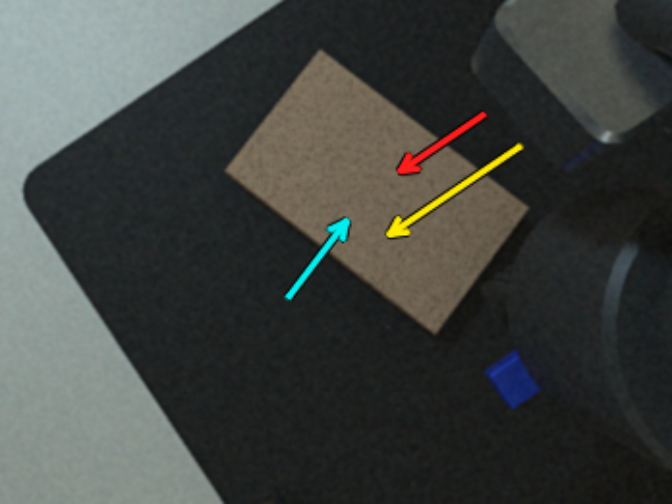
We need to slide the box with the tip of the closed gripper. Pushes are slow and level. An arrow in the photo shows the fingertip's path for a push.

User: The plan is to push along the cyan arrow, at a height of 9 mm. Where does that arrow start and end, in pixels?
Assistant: From [288, 296] to [346, 221]

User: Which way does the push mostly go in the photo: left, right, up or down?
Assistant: up

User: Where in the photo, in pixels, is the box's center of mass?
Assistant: [372, 190]

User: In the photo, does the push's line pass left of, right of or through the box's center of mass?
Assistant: Through it

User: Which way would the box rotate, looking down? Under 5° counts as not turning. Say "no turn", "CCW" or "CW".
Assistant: no turn
